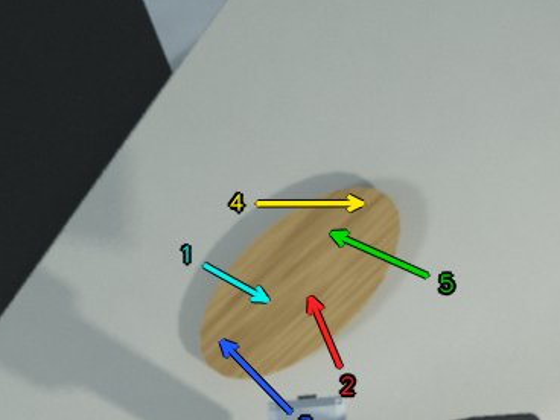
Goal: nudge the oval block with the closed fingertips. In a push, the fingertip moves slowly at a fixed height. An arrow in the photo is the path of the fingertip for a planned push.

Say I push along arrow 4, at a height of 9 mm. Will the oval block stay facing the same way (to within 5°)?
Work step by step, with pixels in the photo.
The push goes from (258, 203) to (361, 203).
In the photo, it goes mostly right.
The center of mass is at (302, 282).
The push's line passes above the center of mass.
Pushing right, above the center of mass, turns it clockwise.
Answer: No
